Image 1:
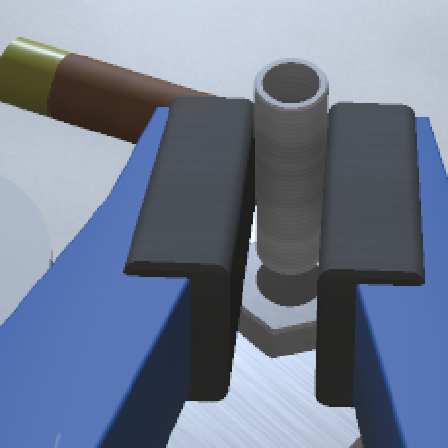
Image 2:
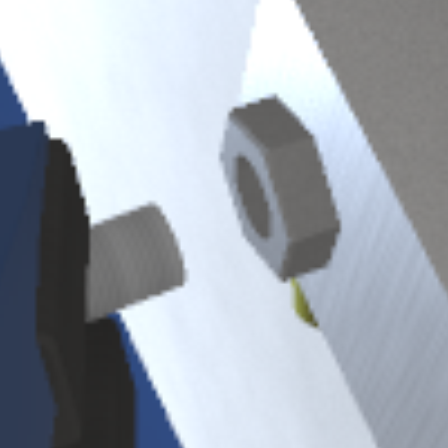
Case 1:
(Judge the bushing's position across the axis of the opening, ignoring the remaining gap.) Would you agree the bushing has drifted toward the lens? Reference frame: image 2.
Yes
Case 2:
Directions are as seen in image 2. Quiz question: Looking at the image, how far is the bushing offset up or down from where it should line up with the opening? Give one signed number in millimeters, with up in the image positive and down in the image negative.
-1.4 mm
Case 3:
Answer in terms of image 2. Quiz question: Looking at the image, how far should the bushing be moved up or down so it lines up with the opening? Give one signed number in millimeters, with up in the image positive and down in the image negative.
+1.4 mm
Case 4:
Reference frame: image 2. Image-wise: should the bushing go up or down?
Up
